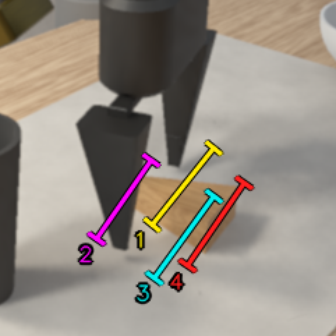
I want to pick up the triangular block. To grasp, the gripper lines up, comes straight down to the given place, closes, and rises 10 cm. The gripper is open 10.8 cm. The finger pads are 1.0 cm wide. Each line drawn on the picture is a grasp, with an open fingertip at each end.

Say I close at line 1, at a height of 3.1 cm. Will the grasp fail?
Yes.
